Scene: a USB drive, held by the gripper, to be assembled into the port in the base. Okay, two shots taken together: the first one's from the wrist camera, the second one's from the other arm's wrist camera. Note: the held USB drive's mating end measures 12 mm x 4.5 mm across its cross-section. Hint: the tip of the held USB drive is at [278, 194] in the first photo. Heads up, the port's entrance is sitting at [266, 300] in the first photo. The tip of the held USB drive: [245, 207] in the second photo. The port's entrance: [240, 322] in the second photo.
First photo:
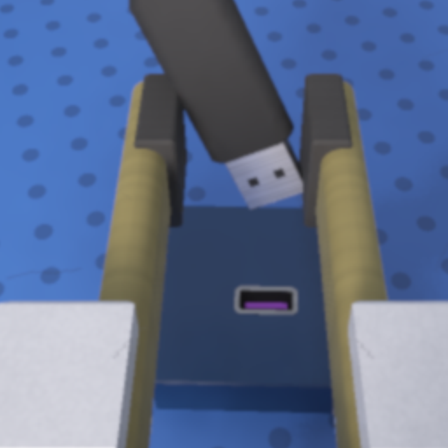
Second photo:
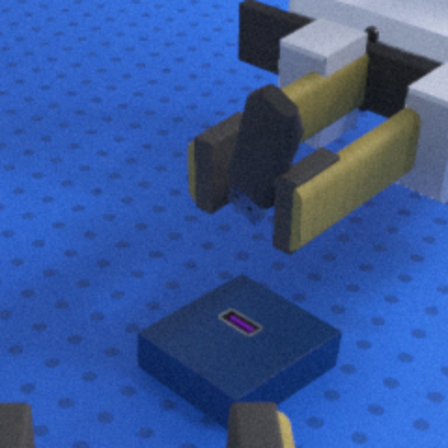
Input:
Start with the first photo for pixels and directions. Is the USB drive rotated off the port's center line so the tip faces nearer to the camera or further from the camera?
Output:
nearer
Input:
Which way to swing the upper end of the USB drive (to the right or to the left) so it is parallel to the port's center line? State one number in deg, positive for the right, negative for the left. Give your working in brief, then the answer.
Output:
Tip at [278, 194]
30 mm back along its center line: [211, 62]
If it were straight, that would be at [284, 82]
The difference has a component of 76.3 px to the left
At about 5.9 px/mm, that's 76.3 / 5.9 = 12.9 mm
Its upper end leans asin(12.9 / 30) = 25° that way, so its tip points to the right
Answer: 25
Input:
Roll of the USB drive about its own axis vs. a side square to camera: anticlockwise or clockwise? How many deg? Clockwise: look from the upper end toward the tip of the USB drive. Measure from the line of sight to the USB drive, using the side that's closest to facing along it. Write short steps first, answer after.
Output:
Across its tip, its midline runs from [250, 204] to [307, 184]
Square to the camera, that would run from [251, 208] to [306, 180]
So it's rolled about 16° clockwise
Answer: clockwise, 16°
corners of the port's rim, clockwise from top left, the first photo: [239, 289], [293, 291], [293, 310], [238, 309]
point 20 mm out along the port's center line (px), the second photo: [244, 269]
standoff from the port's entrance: 40.3 mm
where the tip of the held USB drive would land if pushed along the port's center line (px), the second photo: [236, 320]
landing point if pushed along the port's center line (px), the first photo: [273, 299]
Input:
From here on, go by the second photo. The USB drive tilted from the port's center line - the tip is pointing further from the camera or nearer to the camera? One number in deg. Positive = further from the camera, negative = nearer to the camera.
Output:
31
